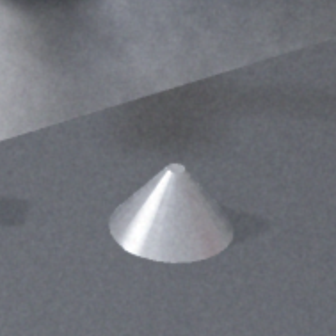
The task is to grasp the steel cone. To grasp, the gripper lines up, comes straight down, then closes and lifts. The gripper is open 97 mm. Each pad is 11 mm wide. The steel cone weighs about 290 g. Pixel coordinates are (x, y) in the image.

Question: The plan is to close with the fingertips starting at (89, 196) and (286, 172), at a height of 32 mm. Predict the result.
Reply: The fingers miss it, and close on air.
